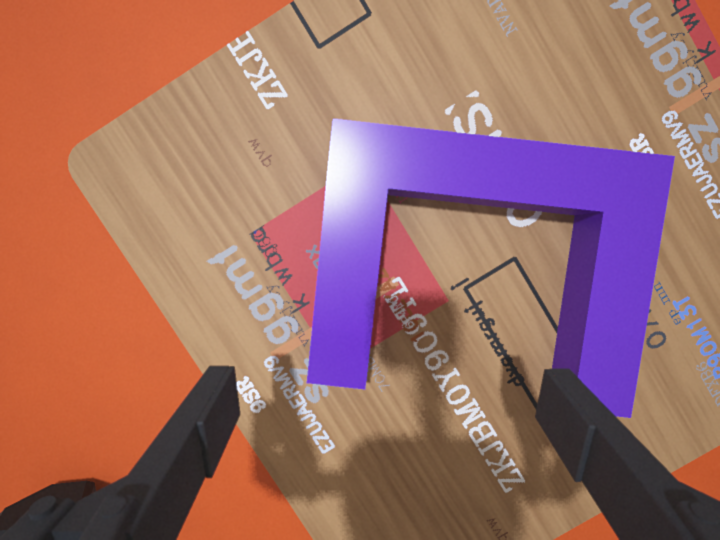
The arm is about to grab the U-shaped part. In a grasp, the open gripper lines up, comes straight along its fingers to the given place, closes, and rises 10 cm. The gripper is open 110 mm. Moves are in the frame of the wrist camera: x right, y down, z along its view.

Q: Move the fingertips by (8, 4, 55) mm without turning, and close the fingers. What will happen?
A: It's held firmly, and lifts cleanly.

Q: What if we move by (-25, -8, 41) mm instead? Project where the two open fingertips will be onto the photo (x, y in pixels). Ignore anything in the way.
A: (213, 346) and (444, 348)

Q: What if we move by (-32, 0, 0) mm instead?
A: (149, 390) and (449, 393)

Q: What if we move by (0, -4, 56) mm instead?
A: (273, 346) and (486, 348)

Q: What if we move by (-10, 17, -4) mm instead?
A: (205, 443) and (515, 446)
